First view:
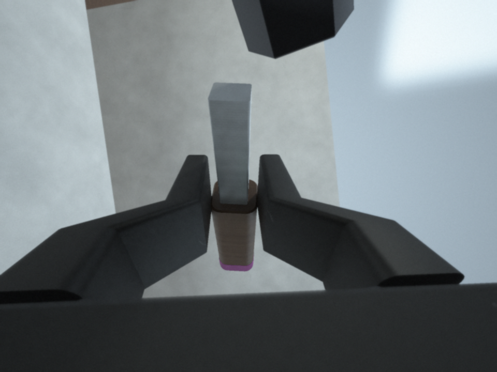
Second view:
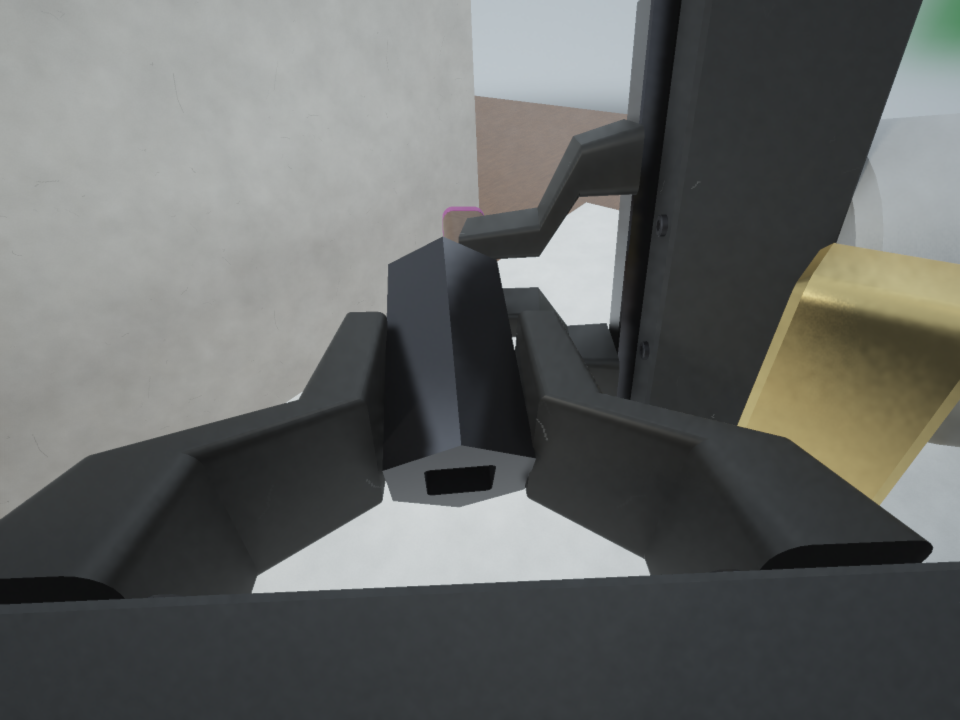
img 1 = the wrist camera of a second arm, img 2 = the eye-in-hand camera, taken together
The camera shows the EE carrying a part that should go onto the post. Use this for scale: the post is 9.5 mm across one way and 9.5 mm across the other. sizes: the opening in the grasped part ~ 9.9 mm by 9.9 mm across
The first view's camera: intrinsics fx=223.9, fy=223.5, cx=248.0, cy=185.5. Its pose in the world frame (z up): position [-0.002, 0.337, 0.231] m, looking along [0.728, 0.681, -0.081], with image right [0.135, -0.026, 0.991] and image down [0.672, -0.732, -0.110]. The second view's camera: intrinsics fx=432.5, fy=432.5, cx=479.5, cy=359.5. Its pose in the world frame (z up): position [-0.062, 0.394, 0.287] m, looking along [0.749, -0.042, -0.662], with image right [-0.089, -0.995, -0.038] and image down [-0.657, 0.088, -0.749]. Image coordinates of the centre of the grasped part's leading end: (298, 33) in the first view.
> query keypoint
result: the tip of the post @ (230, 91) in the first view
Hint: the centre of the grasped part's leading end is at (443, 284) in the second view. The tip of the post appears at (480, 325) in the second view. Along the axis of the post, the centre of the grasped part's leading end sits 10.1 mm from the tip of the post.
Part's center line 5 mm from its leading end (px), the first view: (293, 7)
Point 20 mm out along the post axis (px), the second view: (489, 372)
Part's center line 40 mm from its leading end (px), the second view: (459, 476)
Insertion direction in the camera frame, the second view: [-0.08, -0.53, 0.84]
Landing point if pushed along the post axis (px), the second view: (443, 266)
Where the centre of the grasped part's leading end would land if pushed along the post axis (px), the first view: (291, 79)

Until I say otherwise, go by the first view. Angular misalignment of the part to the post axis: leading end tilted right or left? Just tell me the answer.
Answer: Right

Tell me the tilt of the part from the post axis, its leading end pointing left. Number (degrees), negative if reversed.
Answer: -21

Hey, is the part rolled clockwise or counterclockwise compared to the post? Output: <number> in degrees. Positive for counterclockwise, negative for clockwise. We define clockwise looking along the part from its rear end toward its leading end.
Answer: 0

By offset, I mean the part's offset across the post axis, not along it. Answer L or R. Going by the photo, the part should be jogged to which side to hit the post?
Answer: L

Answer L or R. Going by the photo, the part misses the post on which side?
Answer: R

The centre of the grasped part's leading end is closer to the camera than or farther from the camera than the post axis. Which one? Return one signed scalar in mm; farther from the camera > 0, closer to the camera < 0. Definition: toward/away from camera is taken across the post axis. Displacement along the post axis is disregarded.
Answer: 8.9

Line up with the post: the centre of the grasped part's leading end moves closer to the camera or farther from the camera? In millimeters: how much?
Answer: Closer, 8.9 mm

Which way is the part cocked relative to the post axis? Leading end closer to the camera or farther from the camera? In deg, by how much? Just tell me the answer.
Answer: Farther, 3 deg

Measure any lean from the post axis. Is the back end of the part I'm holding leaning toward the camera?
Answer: Yes.

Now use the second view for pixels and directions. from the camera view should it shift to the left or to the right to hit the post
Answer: to the right

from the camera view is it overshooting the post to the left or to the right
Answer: to the left
